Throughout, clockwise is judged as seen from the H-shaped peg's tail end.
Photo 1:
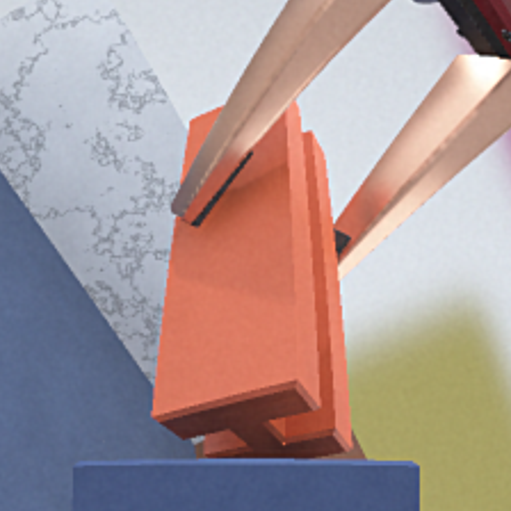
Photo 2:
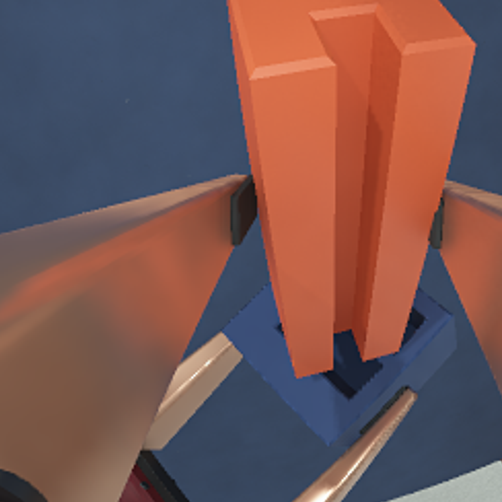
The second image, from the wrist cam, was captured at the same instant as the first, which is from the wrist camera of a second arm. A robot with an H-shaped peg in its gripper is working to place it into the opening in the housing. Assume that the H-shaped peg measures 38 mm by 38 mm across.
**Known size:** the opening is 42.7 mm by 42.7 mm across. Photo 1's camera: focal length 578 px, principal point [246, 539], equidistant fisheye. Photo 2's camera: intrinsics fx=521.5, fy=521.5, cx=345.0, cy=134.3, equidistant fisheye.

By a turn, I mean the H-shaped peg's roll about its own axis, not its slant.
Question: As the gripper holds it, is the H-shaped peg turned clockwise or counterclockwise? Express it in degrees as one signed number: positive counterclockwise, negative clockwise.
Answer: 17
